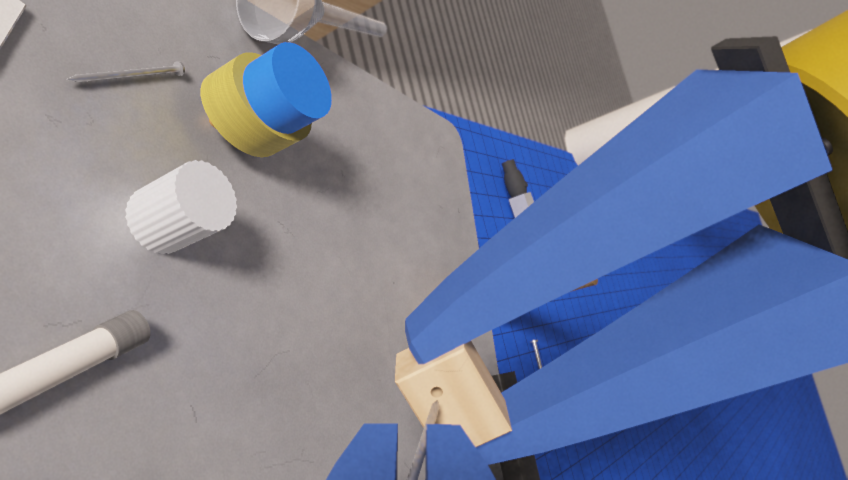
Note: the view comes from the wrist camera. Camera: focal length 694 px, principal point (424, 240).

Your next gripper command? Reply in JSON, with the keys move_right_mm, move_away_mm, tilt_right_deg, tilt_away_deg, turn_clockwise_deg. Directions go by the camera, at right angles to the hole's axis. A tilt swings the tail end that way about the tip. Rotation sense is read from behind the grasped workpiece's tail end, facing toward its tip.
{"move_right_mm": -0.1, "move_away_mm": -1.3, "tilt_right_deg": 10, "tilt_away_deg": 5, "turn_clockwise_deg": 0}
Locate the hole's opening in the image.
(436, 392)
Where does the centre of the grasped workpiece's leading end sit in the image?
(437, 400)
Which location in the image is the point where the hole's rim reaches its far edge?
(436, 397)
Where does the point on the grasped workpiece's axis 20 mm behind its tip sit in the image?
(425, 437)
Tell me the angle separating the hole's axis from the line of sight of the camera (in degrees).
31
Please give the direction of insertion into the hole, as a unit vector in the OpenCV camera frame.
[-0.01, -0.31, 0.95]
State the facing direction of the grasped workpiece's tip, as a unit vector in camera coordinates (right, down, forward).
[0.17, -0.24, 0.96]
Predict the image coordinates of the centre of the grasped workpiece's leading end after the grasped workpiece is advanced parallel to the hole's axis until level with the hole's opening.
(437, 396)
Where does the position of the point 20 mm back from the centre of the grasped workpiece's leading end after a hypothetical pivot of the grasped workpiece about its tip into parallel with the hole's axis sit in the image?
(439, 443)
